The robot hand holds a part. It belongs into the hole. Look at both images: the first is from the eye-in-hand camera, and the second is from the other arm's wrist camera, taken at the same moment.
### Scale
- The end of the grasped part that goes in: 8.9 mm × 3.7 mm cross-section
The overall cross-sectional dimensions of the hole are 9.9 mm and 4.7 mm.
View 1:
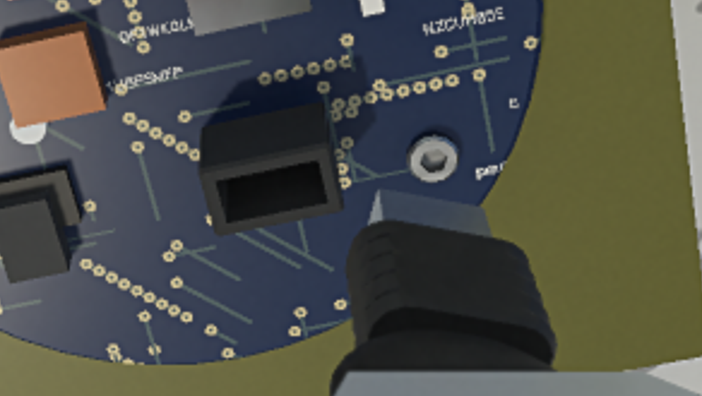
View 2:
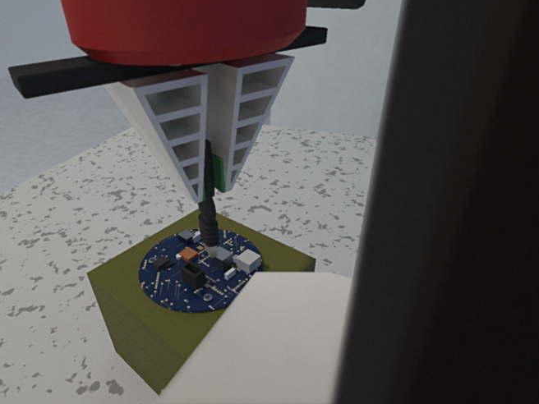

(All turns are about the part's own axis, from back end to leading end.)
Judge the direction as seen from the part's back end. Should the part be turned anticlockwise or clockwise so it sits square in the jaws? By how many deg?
11° anticlockwise
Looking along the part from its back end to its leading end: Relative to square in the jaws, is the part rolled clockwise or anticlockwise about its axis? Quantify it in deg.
11° clockwise
